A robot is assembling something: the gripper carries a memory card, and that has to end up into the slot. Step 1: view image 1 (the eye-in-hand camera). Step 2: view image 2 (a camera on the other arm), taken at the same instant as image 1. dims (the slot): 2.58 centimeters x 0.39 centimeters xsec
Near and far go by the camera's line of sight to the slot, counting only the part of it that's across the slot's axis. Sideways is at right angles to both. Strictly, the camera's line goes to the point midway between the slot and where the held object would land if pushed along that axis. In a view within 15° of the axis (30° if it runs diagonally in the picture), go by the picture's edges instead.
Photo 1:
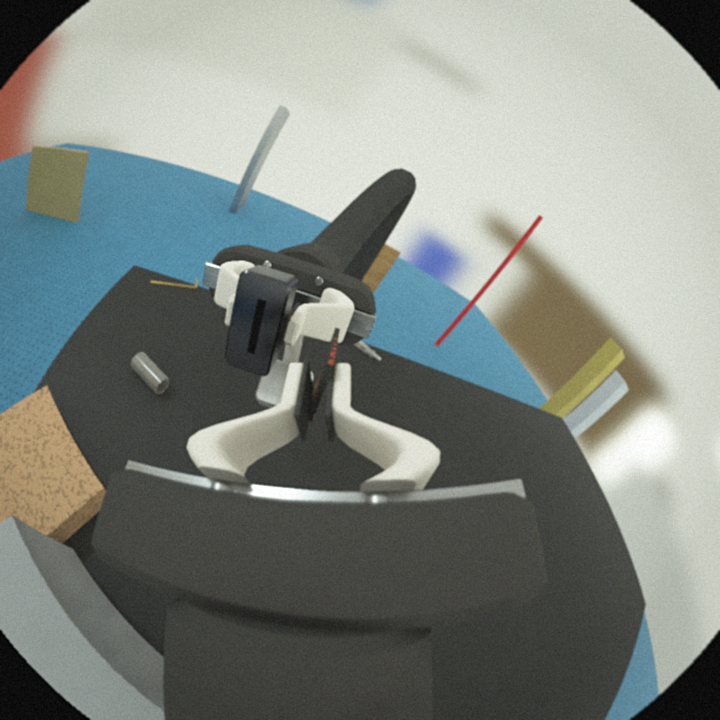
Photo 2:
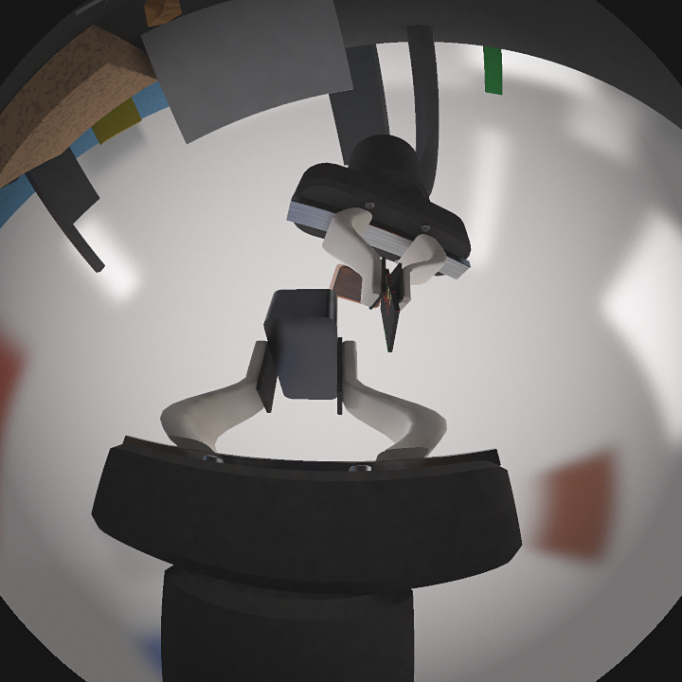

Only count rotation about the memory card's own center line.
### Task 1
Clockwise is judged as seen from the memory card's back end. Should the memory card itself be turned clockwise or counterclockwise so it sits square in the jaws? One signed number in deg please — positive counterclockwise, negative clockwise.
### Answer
20
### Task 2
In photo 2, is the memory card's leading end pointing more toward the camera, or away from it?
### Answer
Toward
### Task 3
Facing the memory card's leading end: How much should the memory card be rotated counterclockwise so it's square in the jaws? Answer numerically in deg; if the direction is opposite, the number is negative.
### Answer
-20
